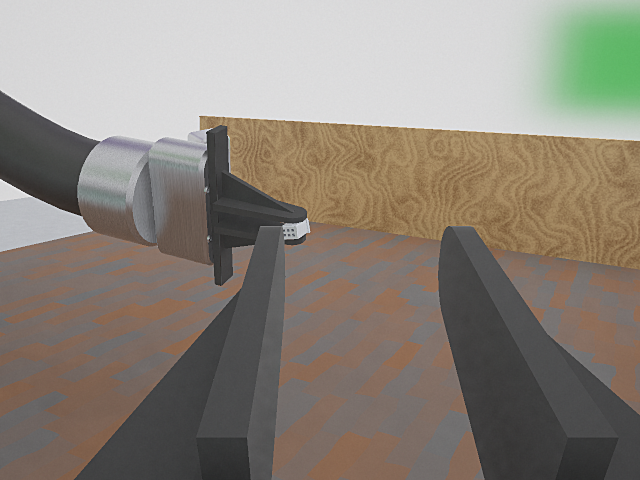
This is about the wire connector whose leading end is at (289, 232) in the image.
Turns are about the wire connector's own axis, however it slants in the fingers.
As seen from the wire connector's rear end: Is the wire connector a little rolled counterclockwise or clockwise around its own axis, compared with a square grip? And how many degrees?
16° clockwise

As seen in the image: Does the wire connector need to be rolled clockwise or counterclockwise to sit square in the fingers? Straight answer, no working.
clockwise
